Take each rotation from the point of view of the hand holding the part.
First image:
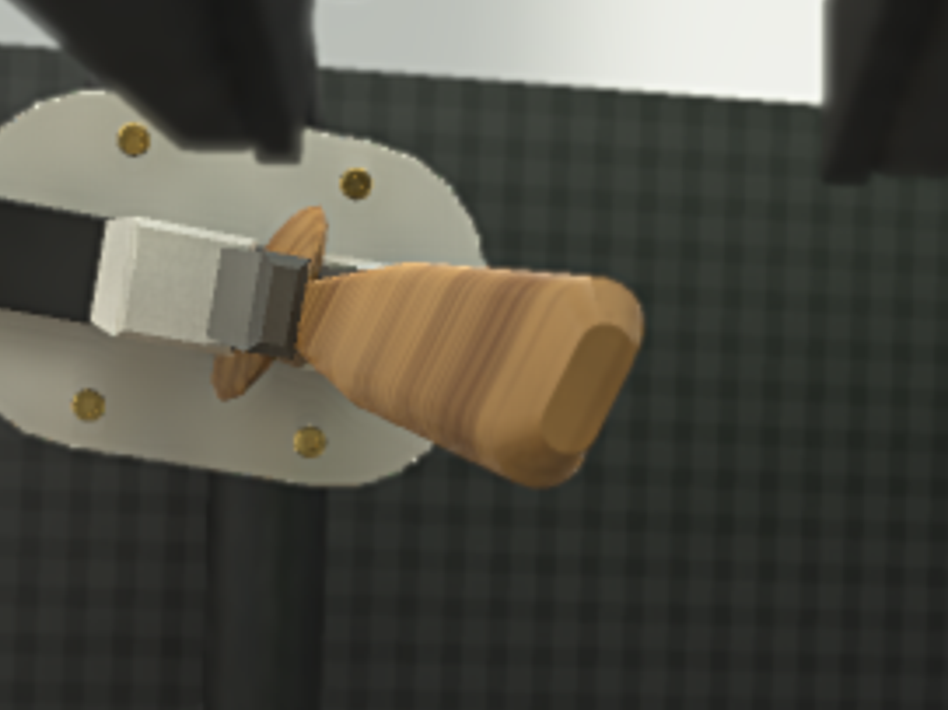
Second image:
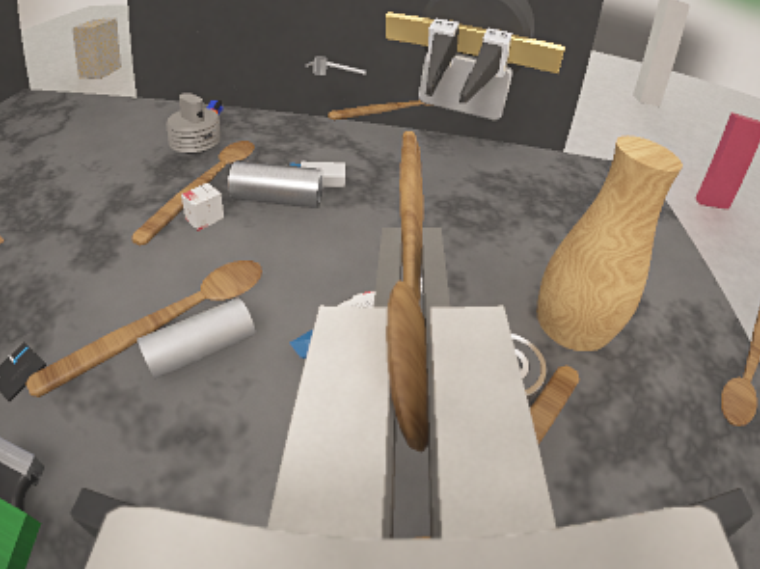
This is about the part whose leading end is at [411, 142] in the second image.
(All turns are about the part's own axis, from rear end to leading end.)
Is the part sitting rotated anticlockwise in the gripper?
Yes
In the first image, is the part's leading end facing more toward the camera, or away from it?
Toward
